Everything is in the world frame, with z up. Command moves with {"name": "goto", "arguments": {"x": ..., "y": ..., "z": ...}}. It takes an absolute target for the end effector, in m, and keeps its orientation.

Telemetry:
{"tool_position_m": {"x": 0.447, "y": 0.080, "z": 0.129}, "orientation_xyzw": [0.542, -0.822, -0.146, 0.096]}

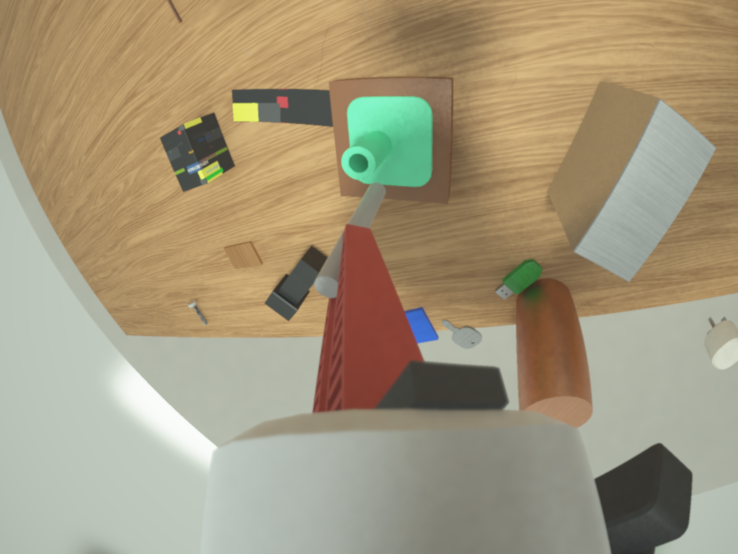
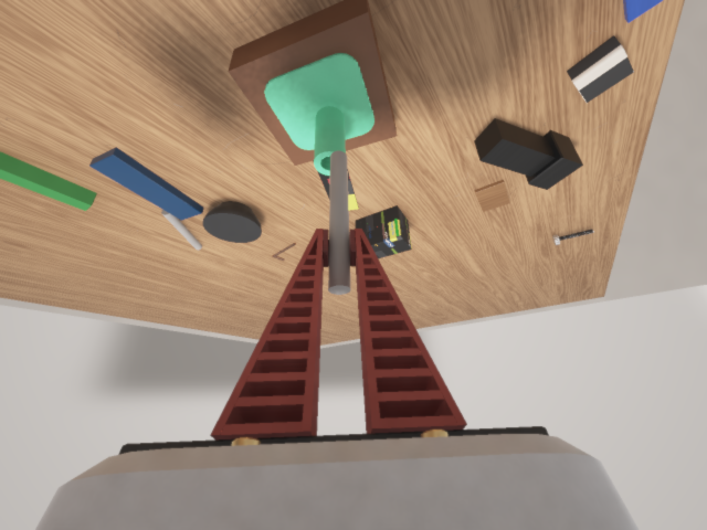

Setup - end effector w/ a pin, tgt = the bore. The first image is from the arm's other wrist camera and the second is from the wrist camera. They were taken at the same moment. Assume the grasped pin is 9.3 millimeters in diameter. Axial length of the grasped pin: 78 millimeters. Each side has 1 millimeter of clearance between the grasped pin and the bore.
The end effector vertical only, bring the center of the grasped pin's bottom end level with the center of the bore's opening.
{"name": "goto", "arguments": {"x": 0.447, "y": 0.080, "z": 0.117}}
